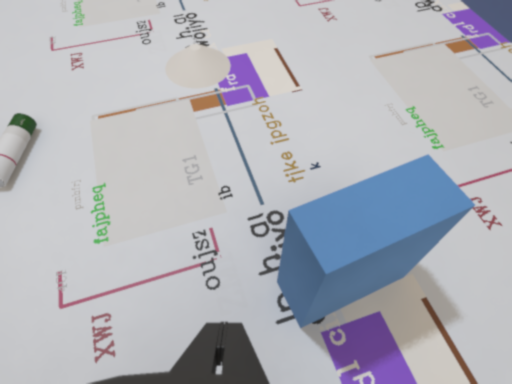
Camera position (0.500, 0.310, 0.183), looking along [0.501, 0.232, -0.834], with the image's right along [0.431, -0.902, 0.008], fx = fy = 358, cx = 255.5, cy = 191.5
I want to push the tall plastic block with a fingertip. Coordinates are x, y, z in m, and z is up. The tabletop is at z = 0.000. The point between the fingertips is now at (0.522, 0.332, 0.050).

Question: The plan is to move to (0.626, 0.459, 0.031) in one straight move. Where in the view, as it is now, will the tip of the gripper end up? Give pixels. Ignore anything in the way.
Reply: (126, 89)

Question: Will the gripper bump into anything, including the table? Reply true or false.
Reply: false
